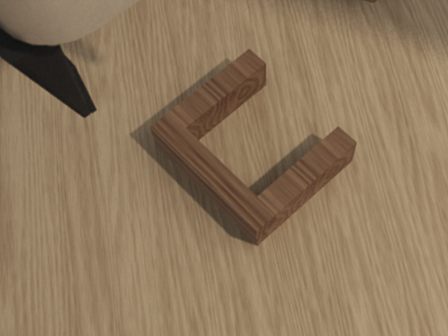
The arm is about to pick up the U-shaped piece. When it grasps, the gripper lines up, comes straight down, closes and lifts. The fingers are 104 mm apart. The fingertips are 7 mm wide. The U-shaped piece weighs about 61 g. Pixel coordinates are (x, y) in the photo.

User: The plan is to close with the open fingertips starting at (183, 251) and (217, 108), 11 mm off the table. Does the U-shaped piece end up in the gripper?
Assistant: No
